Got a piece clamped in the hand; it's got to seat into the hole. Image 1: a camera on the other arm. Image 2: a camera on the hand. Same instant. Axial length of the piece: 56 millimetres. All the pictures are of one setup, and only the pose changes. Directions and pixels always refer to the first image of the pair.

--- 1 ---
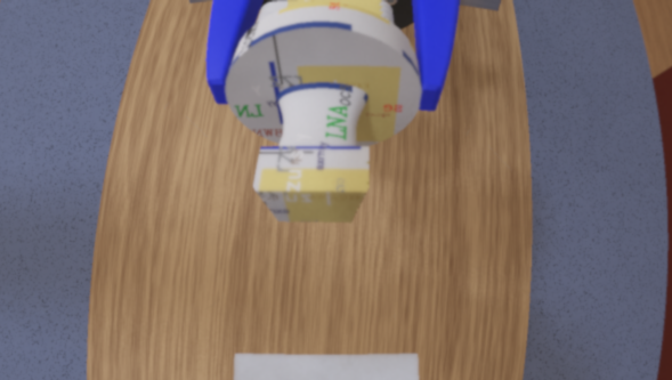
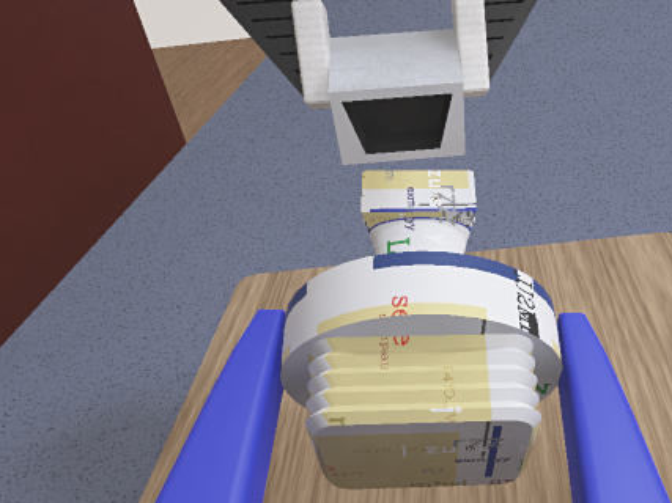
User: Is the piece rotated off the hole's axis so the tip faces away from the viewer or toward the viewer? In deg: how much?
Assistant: 8 degrees toward
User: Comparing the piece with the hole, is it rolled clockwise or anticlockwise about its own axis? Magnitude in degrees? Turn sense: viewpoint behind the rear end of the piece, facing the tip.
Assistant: 3 degrees clockwise
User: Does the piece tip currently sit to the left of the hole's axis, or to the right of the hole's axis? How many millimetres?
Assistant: 3 mm left
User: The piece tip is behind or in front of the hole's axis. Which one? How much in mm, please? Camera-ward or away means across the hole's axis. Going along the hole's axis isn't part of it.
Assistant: 3 mm in front
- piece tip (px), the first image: (312, 207)
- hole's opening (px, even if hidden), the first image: (326, 360)

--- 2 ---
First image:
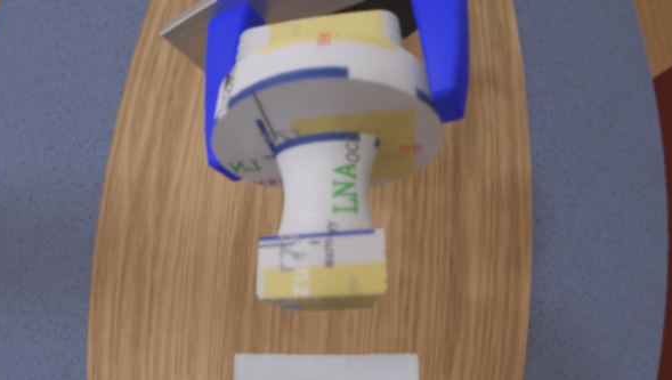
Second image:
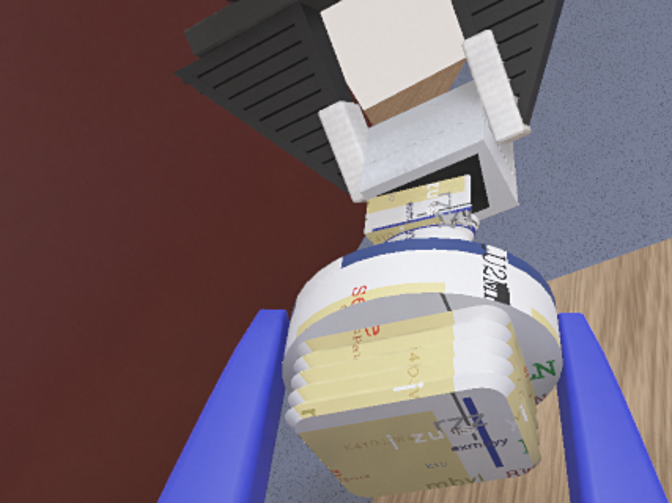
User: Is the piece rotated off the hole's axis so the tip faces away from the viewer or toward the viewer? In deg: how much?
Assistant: 0 degrees
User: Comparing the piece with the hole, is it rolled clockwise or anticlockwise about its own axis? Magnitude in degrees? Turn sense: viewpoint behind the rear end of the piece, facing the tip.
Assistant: 10 degrees clockwise
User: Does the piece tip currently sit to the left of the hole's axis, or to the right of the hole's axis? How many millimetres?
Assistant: 0 mm
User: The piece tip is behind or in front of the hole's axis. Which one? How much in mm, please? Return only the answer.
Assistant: 6 mm in front
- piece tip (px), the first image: (326, 303)
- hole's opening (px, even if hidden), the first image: (326, 360)

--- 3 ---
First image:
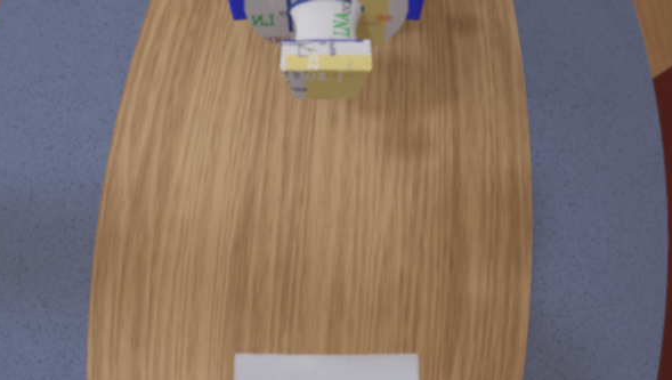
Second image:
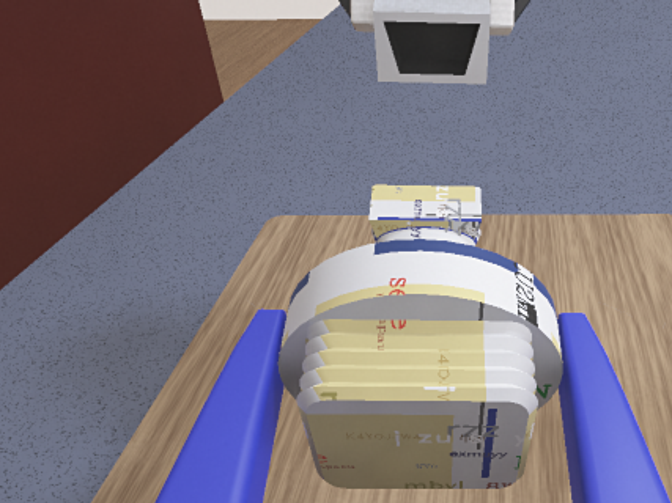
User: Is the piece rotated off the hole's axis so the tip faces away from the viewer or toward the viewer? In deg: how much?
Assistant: 0 degrees
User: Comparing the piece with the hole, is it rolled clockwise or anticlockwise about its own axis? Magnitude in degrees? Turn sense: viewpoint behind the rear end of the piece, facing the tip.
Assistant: 0 degrees
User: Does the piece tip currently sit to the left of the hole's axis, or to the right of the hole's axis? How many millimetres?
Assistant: 0 mm
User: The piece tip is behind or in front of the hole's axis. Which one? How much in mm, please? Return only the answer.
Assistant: 0 mm
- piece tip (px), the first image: (326, 85)
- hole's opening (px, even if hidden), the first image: (326, 360)
